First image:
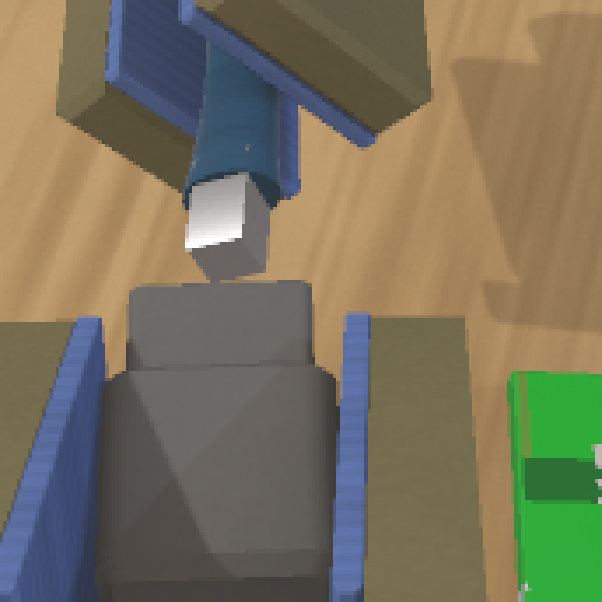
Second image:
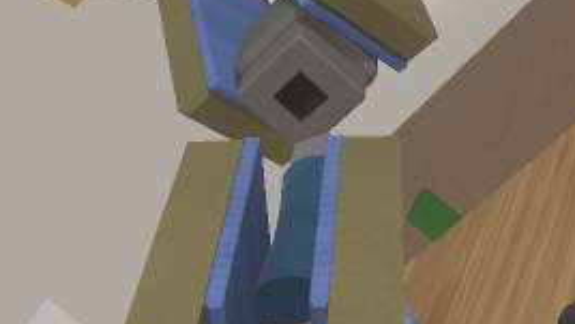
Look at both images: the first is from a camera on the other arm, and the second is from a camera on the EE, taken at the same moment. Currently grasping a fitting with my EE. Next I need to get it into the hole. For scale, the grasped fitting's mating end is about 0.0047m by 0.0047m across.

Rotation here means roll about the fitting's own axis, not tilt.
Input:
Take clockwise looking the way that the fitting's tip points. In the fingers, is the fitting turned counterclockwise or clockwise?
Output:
counterclockwise
